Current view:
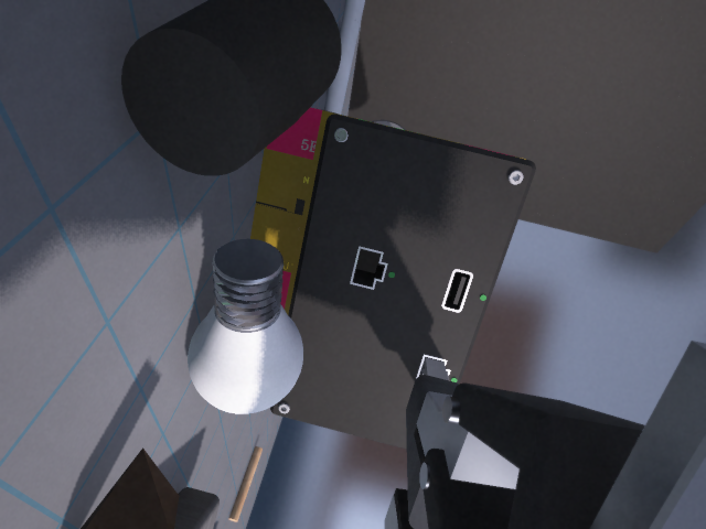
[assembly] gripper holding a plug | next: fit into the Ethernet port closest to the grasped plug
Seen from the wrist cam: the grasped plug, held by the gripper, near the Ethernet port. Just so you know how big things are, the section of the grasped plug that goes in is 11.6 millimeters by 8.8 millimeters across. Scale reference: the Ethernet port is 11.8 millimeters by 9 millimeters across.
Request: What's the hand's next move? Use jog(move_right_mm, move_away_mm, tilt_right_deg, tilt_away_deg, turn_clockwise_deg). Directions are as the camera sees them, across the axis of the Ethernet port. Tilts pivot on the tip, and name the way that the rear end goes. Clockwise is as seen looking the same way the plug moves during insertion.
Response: jog(0.0, 0.0, 0, 0, 0)
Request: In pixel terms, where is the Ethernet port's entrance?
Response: [430, 373]
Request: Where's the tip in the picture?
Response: [430, 374]
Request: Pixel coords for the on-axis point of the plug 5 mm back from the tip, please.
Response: [431, 382]
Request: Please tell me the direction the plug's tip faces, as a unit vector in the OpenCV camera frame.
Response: [0.10, -0.29, 0.95]
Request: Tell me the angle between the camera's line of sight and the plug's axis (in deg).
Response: 31
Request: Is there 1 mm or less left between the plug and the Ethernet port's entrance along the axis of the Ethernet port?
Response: Yes
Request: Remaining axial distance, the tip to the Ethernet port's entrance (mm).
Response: 0 mm
